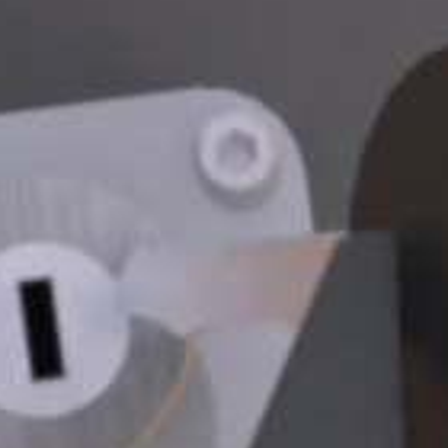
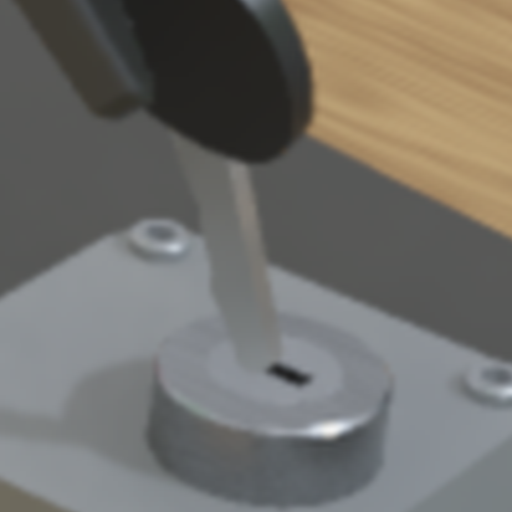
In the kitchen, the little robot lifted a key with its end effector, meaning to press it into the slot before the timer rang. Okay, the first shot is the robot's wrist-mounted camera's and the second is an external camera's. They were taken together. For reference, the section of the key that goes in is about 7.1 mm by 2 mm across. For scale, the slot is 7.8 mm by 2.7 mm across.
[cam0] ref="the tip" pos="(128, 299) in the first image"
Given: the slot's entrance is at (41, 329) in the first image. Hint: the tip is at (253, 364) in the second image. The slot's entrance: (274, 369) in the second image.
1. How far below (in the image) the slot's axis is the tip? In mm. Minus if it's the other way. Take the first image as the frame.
-2.4
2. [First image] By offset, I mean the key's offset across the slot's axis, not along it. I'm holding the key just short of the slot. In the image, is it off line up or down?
up
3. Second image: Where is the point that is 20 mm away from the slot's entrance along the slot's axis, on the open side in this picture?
(297, 185)
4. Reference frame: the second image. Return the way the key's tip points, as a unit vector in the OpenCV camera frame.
[0.11, 0.72, 0.68]
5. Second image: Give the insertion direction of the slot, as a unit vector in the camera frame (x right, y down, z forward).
[-0.12, 0.91, 0.40]
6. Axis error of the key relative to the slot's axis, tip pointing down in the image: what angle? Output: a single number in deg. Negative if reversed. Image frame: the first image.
2.5
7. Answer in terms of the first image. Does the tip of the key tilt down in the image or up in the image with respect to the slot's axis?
Down
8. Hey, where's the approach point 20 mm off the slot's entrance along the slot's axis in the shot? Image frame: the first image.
(54, 340)
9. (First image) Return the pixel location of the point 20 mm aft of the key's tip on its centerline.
(268, 292)
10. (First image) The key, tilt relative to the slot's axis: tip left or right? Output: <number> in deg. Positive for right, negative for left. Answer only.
-23.4
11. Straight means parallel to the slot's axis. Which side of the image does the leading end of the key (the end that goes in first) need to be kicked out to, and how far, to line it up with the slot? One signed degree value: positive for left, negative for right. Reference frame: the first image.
-23.4°
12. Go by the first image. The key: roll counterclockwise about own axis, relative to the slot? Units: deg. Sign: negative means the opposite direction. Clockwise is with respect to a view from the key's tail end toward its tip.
-7.0
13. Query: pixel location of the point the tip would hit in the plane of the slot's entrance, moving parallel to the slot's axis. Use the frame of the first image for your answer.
(124, 298)
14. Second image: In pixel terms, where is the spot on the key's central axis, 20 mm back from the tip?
(223, 222)
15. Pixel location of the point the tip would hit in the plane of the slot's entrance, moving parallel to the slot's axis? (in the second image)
(249, 399)
